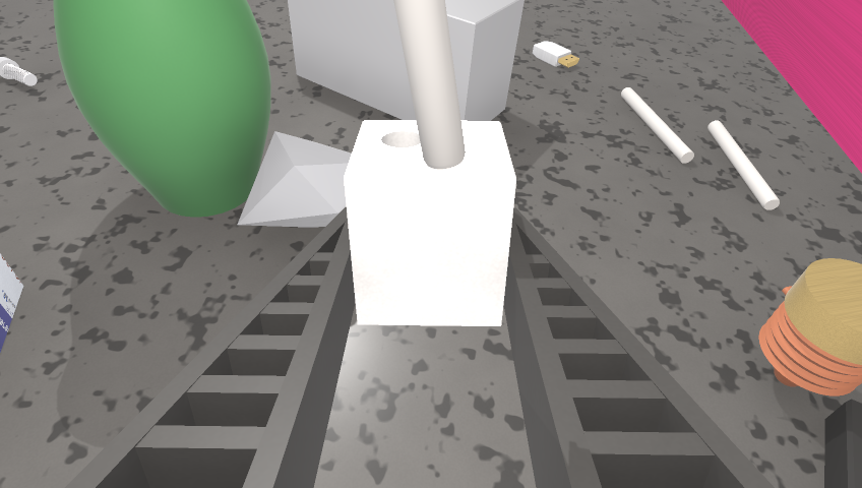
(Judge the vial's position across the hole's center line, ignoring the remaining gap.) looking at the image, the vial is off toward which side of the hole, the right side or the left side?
the right side
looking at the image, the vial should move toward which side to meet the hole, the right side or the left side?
the left side
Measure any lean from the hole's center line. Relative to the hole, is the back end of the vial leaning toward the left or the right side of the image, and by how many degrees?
Toward the left side, 9.4 degrees
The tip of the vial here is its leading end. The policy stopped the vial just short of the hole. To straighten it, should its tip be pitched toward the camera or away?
Its tip should be pitched toward the camera.
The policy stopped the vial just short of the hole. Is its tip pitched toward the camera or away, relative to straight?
Its tip is pitched away from the camera.
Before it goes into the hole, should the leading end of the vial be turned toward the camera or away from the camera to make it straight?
toward
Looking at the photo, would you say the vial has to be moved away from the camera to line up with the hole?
Yes
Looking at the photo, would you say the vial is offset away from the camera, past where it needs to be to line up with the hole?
No
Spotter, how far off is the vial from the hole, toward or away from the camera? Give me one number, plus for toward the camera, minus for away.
+12.2 mm
